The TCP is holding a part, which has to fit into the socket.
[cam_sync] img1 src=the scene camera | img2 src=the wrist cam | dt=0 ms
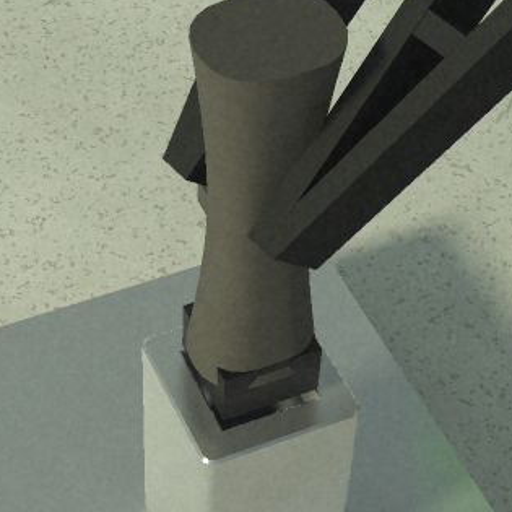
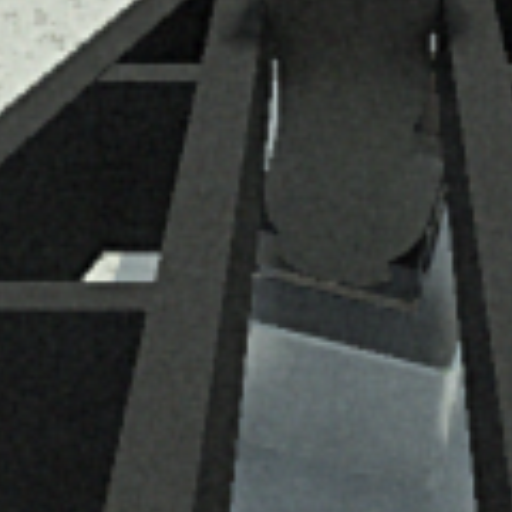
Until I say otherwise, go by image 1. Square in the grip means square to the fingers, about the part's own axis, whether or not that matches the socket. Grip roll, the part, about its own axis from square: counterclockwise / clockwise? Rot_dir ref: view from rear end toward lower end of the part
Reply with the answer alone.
clockwise
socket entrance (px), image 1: (249, 374)
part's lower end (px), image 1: (249, 369)
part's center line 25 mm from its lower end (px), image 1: (256, 236)
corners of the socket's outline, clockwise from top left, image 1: (181, 352), (274, 322), (319, 396), (223, 429)
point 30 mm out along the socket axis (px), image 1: (259, 211)
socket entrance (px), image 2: (353, 213)
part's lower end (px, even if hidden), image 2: (355, 209)
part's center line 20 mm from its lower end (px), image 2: (355, 109)
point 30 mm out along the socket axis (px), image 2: (353, 56)
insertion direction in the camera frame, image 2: [0.00, 0.42, 0.91]
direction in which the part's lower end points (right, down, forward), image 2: [0.00, 0.43, 0.90]
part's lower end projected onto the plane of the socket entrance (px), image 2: (355, 213)
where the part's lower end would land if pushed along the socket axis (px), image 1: (248, 373)
